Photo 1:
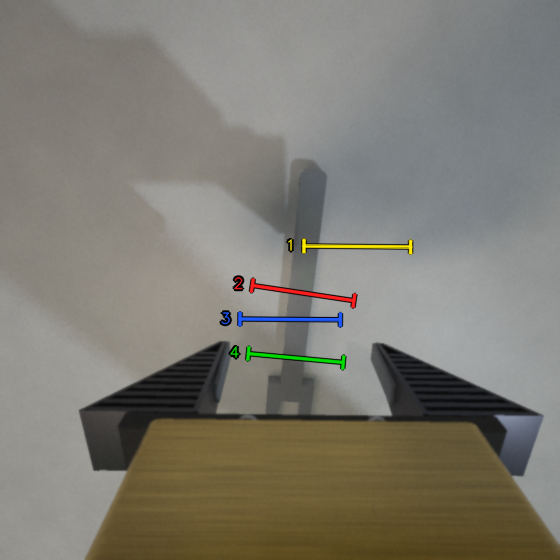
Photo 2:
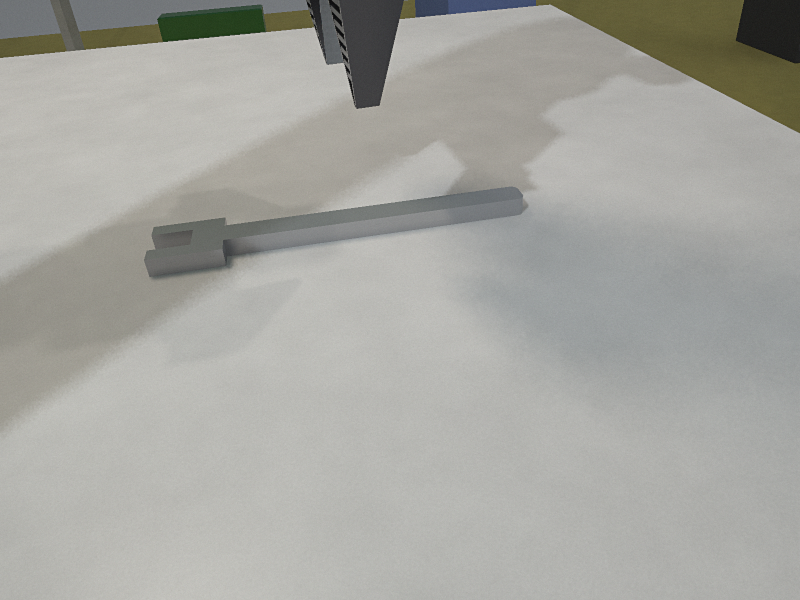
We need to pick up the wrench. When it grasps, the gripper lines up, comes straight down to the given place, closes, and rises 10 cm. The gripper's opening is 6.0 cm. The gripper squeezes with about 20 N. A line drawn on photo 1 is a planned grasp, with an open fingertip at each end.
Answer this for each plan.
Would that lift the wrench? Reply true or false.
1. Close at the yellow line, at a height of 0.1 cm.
false
